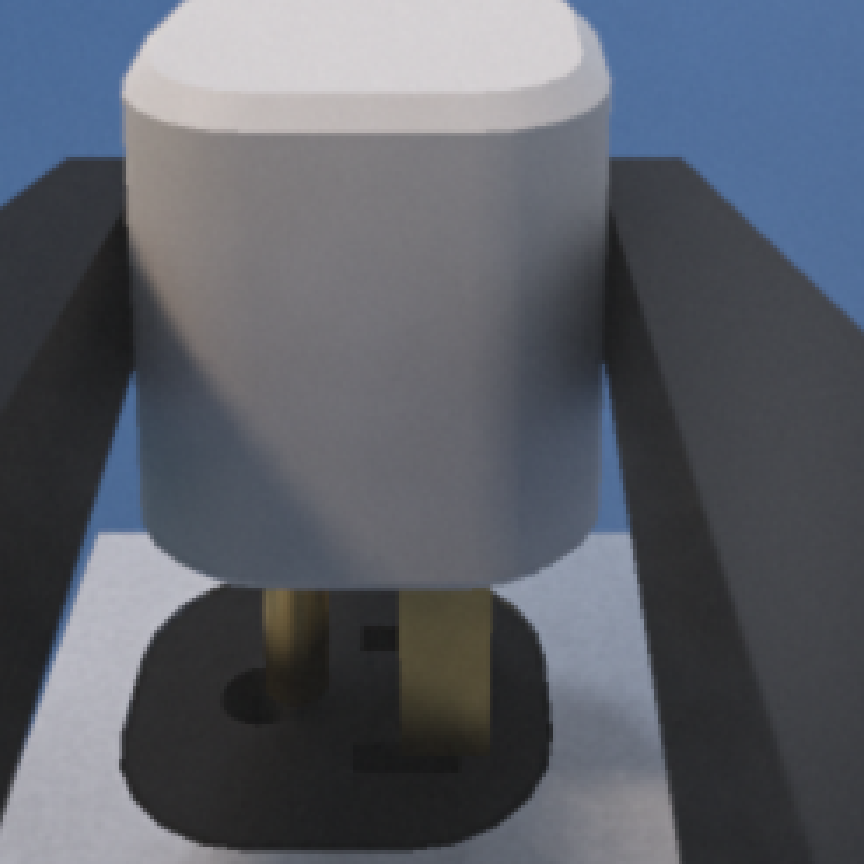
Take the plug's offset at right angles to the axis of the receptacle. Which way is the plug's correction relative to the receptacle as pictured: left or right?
Left
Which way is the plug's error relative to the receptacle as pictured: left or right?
Right
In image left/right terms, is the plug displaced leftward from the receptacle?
No
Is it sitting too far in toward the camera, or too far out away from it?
Too far in toward the camera
